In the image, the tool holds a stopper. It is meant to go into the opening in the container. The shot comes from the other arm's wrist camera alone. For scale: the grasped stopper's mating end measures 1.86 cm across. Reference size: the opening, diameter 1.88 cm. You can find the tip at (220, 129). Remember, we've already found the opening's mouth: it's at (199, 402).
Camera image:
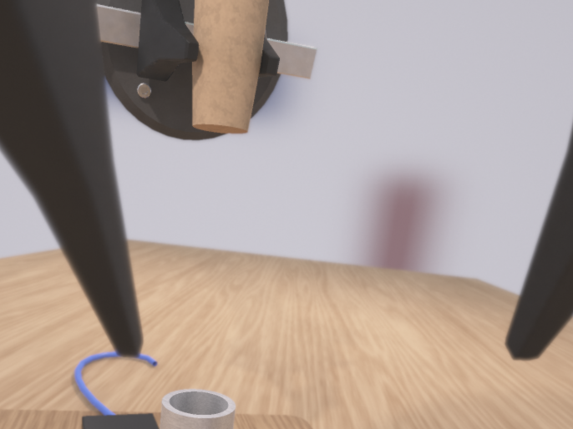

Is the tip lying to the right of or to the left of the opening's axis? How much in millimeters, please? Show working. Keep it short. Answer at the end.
Tip at (220, 129), opening at (199, 402)
Gap along the axis ≈ 82.0 mm
Pushed straight in, it lands at (196, 403)
Its miss has a component of 2.9 px to the left
Scale that way ≈ 3.17 px/mm
Offset = 2.9 / 3.17 = 0.9 mm
Answer: Left, 0.9 mm
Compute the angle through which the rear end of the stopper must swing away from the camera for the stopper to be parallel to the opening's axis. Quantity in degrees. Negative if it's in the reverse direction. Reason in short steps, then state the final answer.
If it were straight, the stopper would be seen about 97° from end-on
It's seen about 97° from end-on
Its rear end leans 97 - 97 = 0°
Answer: 0
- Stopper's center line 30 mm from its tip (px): (231, 10)
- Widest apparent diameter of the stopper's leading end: 56 px
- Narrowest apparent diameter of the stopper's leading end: 8 px
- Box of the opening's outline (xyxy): [169, 391, 228, 414]
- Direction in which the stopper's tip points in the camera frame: [-0.10, 0.97, 0.22]
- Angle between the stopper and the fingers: 72°
